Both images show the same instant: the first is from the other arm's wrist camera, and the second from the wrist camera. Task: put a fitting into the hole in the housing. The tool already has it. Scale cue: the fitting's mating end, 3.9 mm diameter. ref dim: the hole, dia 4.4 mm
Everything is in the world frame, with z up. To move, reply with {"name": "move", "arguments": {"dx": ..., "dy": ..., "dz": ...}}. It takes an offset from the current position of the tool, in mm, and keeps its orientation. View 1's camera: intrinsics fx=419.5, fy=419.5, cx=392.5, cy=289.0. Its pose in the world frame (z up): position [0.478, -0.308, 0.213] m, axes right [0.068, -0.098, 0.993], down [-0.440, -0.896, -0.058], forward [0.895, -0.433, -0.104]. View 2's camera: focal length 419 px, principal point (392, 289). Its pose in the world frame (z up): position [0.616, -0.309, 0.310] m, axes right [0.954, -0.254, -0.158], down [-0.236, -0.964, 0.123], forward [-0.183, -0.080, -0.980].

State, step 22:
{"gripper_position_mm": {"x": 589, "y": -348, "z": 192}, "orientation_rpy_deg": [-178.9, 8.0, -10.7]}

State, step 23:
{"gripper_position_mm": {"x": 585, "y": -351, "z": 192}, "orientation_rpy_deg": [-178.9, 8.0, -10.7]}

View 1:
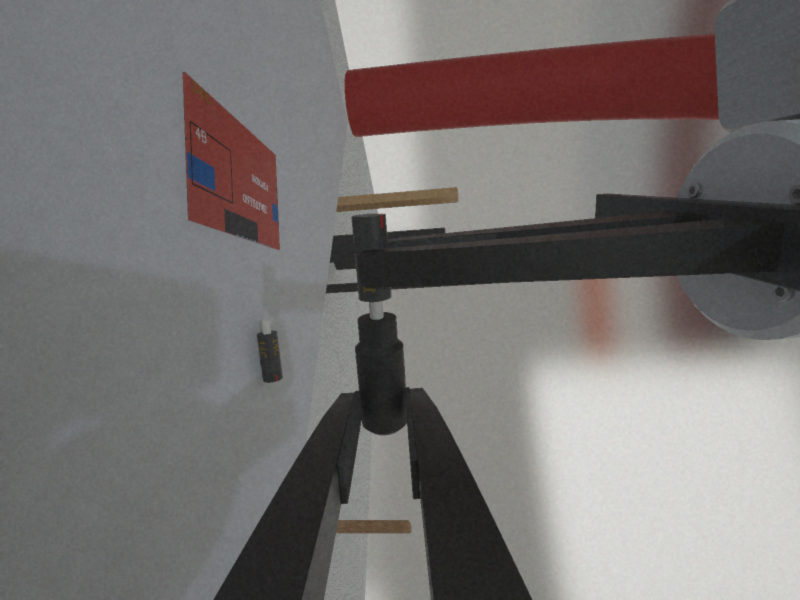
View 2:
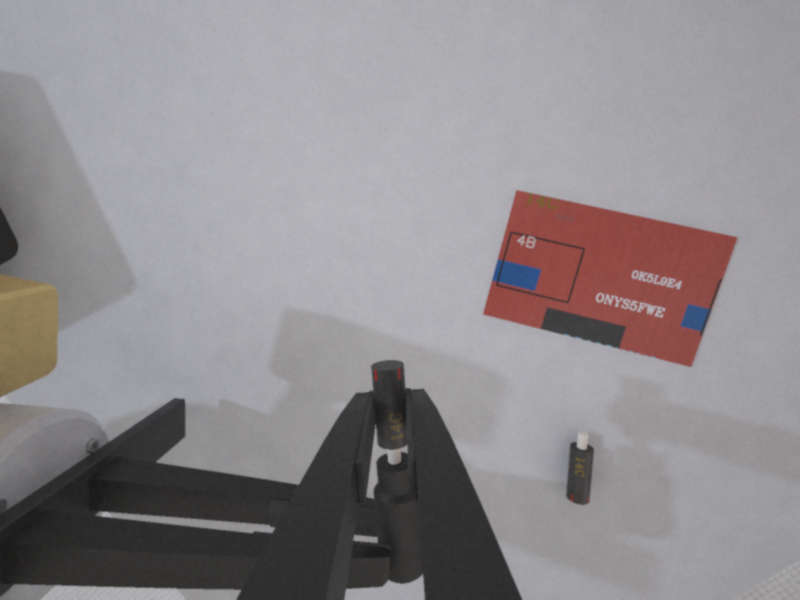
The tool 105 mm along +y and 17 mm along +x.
{"name": "move", "arguments": {"dx": 17, "dy": 105, "dz": 0}}
